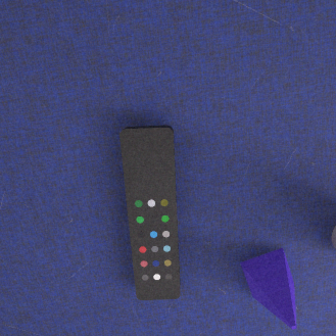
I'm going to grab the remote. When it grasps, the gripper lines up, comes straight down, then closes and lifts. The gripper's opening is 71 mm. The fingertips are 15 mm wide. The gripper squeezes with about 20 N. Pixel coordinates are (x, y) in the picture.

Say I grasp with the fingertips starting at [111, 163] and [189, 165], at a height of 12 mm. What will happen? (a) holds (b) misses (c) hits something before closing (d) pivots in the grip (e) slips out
a
